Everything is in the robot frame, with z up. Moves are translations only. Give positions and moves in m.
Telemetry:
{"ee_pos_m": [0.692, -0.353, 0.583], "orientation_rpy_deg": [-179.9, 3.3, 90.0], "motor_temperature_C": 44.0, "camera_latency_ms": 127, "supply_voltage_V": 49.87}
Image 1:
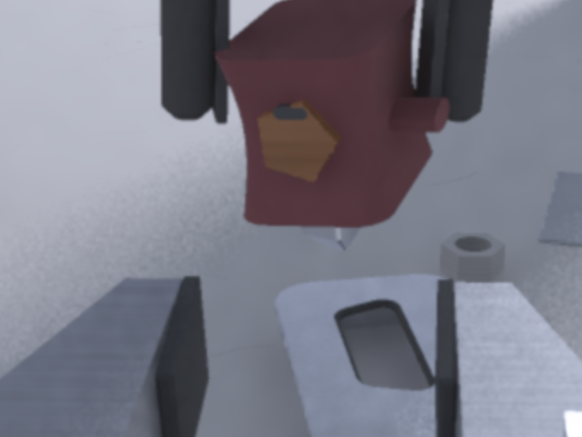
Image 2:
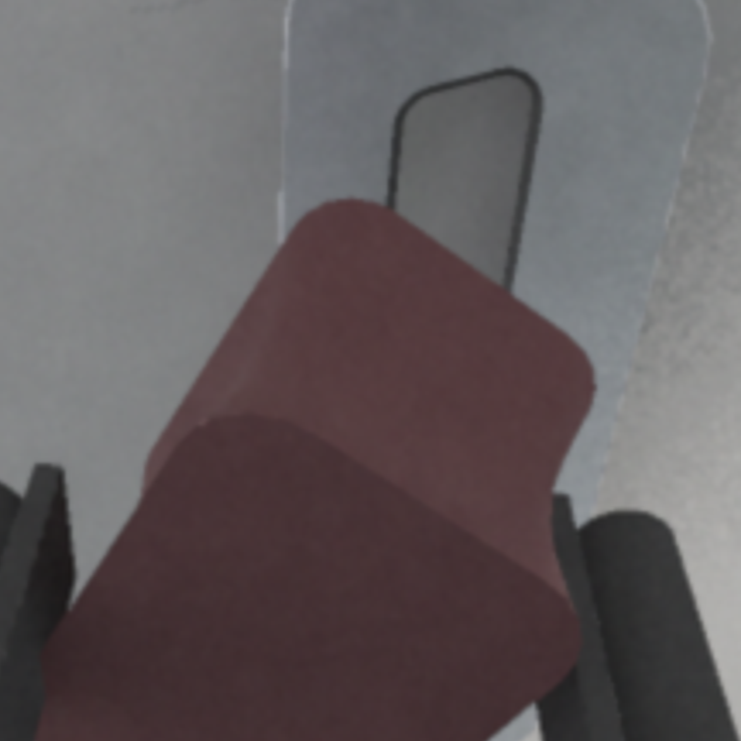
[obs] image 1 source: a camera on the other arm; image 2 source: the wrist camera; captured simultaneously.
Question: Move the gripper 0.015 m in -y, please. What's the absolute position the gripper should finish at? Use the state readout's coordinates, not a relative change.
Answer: [0.692, -0.368, 0.583]
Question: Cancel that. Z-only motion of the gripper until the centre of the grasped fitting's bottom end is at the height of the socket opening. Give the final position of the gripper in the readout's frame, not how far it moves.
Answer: [0.692, -0.353, 0.558]
